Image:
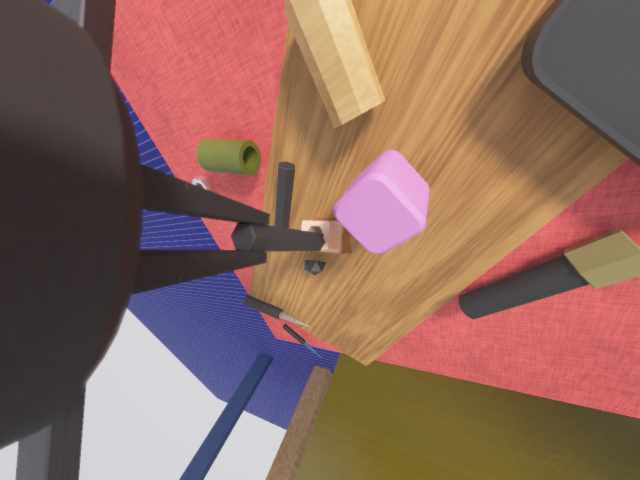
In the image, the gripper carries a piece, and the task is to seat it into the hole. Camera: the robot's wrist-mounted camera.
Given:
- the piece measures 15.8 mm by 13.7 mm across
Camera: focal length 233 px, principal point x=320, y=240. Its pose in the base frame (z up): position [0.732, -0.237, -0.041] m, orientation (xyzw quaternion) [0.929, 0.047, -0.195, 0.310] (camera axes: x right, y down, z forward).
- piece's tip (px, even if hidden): x=316, y=241
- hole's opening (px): x=314, y=234
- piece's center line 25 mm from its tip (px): x=301, y=240
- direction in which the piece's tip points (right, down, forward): [0.41, 0.04, 0.91]
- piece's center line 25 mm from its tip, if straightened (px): x=300, y=240
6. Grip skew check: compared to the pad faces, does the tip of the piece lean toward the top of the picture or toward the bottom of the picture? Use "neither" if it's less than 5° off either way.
neither
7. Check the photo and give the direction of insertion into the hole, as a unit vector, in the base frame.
[0.11, -0.59, -0.80]
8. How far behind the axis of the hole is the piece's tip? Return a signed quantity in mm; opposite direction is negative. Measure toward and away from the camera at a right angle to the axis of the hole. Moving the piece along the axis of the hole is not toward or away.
-4
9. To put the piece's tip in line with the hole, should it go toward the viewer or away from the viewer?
away
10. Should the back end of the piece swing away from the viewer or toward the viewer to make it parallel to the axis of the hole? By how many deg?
away, 1°
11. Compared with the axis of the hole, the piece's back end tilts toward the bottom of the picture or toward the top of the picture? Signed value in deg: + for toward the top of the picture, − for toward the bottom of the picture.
-1
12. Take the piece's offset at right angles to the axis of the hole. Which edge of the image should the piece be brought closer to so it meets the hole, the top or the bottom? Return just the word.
top
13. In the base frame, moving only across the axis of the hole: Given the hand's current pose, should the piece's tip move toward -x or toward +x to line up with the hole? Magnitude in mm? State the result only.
-x, 4 mm
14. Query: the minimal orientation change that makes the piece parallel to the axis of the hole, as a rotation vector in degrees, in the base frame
[0, -1, 1]
